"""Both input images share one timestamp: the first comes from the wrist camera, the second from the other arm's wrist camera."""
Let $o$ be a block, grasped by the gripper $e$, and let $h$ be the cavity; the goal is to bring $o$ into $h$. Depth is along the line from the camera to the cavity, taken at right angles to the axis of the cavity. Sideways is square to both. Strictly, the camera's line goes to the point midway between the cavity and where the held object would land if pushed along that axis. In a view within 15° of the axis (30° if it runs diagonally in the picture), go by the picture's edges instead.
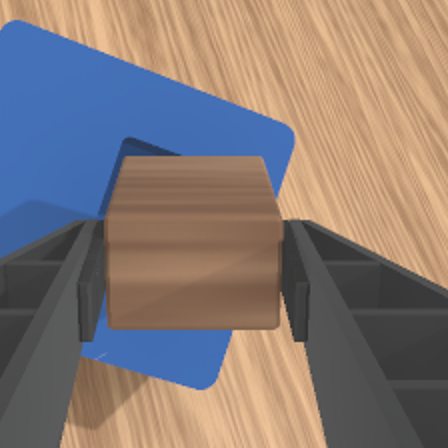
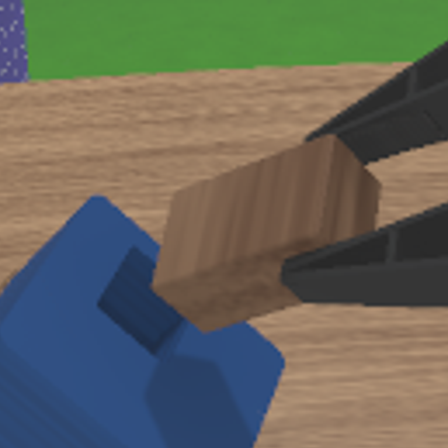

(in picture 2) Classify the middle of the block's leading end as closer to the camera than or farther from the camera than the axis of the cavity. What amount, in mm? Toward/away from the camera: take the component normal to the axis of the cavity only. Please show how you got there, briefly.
Picture 2: tip at x=187, y=262, cavity at x=149, y=303
Picture 1: tip at x=193, y=201, cavity at x=172, y=203
Let g be the gap along the axis, d the offset away from picture 2's camera, and s the offset downward in picture 2
s ≈ -0.9 mm
In picture 2 it looks 12.1 mm out along the axis: 0.84 g + 0.54 d = 12.1
In picture 1 it looks 4.0 mm out along the axis: 0.26 g + 0.9 d - 0.35 s = 4.0
Solving: g = 14.5 mm, d = -0.1 mm
Answer: 0.1 mm closer

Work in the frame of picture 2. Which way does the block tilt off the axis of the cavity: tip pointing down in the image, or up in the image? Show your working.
Tip at x=187, y=262
30 mm back along its center line: x=300, y=224
If it were straight, that would be at x=279, y=177
The difference has a component of 48.8 px down in the image
At about 4.86 px/mm, that's 48.8 / 4.86 = 10.0 mm
Its tail end leans asin(10.0 / 30) = 19° that way, so its tip points up in the image
Answer: up

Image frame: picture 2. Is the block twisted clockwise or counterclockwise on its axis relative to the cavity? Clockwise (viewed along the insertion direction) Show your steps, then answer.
Across its tip, its midline runs from x=162, y=240 to x=211, y=283
Matched to the cavity, that would run from x=166, y=230 to x=207, y=293
So it's rolled about 21° counterclockwise
Answer: counterclockwise
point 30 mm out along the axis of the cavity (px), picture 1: x=215, y=208
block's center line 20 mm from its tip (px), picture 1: x=193, y=231
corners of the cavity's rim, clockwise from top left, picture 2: x=133, y=243, x=199, y=301, x=166, y=366, x=95, y=305
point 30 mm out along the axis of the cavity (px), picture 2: x=237, y=222
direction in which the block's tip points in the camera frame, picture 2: [-0.79, 0.16, 0.59]
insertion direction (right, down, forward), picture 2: [-0.65, 0.50, 0.58]
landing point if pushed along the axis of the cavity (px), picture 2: x=146, y=300
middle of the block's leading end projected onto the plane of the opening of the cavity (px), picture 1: x=174, y=199

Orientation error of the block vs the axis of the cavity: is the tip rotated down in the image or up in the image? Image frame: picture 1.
up

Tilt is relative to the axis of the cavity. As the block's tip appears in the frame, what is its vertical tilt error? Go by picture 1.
Tip tilted up
